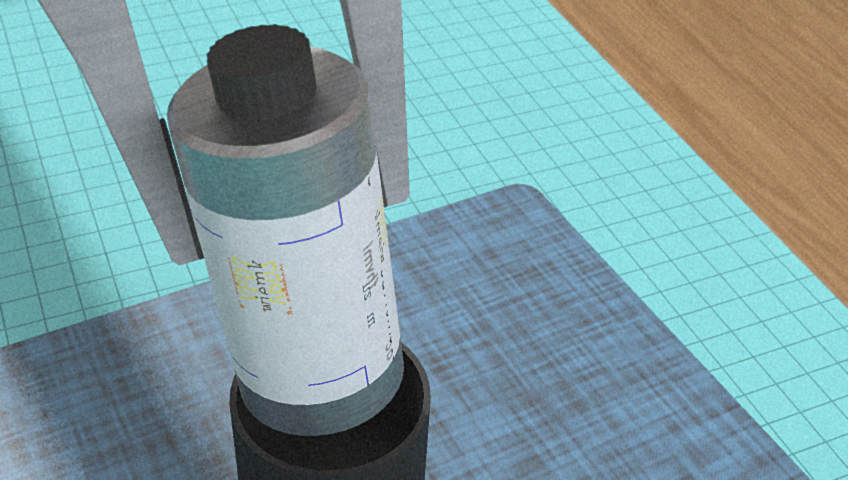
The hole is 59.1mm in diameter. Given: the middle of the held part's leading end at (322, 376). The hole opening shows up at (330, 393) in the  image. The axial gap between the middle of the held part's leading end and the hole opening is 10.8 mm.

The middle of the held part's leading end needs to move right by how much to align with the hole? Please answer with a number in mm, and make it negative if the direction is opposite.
2.3
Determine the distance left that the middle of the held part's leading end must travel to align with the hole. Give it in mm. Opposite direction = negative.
-2.3
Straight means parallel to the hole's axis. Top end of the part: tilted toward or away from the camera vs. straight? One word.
away
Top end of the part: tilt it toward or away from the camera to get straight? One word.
toward
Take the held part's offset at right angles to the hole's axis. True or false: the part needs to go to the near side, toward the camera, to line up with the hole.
False
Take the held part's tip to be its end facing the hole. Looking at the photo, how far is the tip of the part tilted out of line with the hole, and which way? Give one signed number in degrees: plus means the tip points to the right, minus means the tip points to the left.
7°
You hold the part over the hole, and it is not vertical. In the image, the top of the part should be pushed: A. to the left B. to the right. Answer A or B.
B
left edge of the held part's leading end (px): (247, 385)
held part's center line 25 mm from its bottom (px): (311, 317)
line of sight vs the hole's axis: 40 degrees
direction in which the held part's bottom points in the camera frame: [0.08, 0.77, 0.64]
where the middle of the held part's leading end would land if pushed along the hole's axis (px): (323, 398)
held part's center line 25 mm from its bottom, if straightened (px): (321, 319)
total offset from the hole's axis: 3.2 mm
